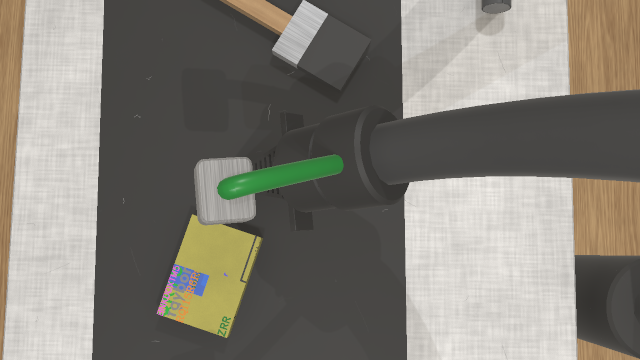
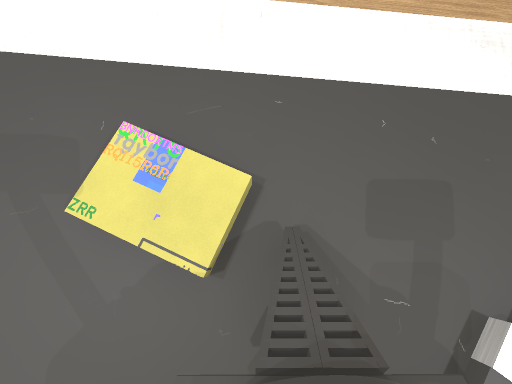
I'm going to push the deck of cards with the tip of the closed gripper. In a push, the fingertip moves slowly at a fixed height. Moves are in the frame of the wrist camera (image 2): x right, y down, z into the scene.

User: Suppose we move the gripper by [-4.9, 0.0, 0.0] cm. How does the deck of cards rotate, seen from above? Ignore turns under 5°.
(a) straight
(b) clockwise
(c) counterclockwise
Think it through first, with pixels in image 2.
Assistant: The push goes from [290, 236] to [209, 236].
In image 2, it goes mostly left.
The center of mass is at [165, 196].
The push's line passes below the center of mass.
Pushing left, below the center of mass, turns it clockwise.
Answer: b

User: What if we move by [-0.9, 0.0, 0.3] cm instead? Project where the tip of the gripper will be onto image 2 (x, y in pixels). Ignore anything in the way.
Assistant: [275, 235]
